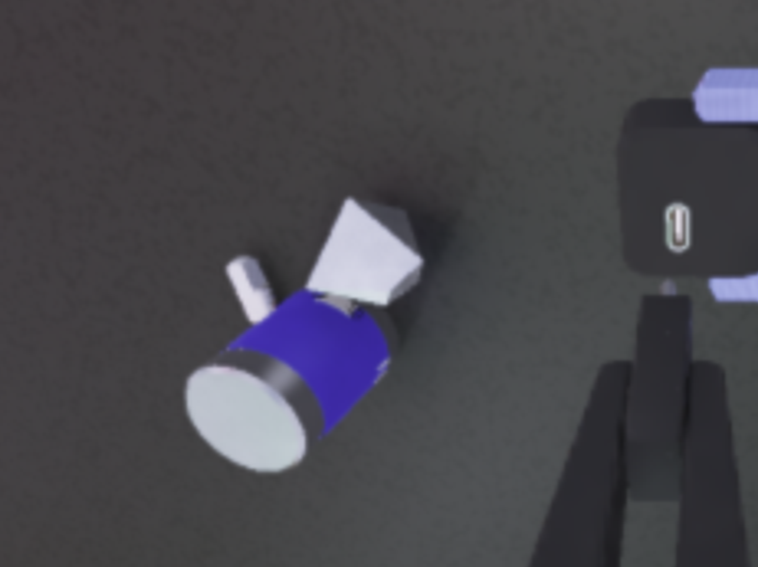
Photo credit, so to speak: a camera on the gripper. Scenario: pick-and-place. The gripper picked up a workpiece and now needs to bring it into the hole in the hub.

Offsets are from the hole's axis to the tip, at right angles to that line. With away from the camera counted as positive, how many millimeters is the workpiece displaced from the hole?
3.9 mm
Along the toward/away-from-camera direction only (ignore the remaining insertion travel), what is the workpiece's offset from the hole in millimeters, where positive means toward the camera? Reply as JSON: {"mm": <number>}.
{"mm": -3.9}
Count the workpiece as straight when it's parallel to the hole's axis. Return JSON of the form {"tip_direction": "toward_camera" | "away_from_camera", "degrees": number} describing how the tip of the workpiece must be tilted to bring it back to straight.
{"tip_direction": "away_from_camera", "degrees": 6}
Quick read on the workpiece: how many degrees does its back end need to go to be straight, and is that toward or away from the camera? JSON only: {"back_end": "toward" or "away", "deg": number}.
{"back_end": "toward", "deg": 6}
